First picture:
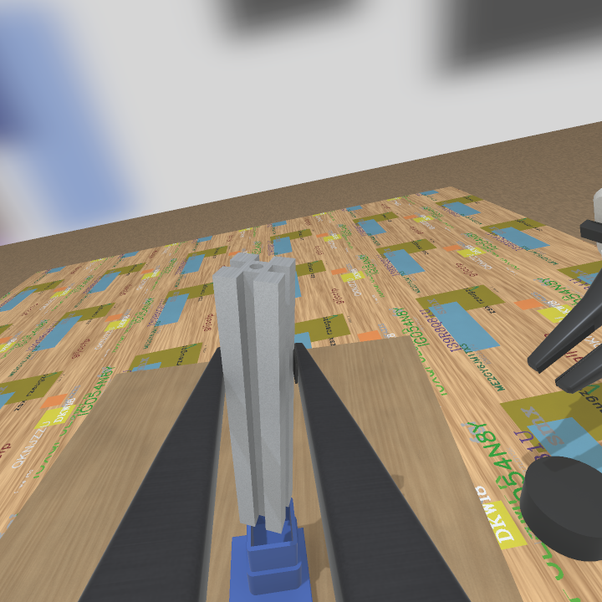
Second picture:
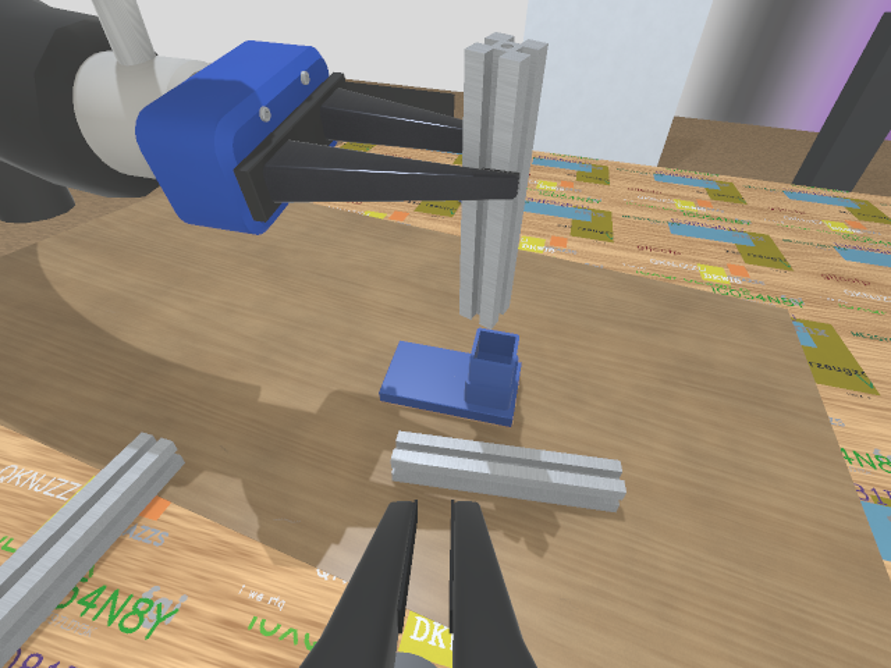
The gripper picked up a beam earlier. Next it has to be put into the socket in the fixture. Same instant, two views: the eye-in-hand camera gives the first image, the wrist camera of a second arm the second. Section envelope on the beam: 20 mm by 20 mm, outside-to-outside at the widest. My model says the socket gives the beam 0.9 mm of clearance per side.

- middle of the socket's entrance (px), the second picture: (495, 347)
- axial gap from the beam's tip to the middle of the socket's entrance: 28 mm
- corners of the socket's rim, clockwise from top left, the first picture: (251, 505), (289, 500), (293, 540), (251, 546)
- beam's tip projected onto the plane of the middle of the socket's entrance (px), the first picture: (269, 538)
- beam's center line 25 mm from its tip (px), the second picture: (487, 276)

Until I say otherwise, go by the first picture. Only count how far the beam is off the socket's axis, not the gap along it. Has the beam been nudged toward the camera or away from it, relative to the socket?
Toward it
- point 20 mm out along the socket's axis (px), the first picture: (269, 499)
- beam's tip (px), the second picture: (484, 310)

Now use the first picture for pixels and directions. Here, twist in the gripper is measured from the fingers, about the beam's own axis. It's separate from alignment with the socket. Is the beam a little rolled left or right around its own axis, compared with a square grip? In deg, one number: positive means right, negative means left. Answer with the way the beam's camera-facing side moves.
-21

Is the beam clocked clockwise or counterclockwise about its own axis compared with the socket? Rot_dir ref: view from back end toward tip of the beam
clockwise

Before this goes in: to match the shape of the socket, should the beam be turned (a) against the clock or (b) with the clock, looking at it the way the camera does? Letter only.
a
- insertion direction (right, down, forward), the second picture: [-0.02, 0.65, 0.76]
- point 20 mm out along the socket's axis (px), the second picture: (498, 324)

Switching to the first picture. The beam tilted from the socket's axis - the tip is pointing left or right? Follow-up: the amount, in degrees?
1° left
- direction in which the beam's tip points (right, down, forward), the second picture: [-0.01, 0.63, 0.77]
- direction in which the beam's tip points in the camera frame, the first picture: [-0.02, 0.87, 0.48]
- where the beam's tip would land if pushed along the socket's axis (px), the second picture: (481, 343)
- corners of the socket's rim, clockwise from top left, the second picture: (480, 330), (516, 336), (511, 364), (473, 358)

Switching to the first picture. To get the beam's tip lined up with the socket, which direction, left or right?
right
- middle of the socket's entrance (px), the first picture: (271, 522)
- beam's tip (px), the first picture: (267, 507)

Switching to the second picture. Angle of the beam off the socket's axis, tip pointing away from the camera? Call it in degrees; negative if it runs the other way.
1

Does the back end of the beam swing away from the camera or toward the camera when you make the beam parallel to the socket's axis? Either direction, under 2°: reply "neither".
neither
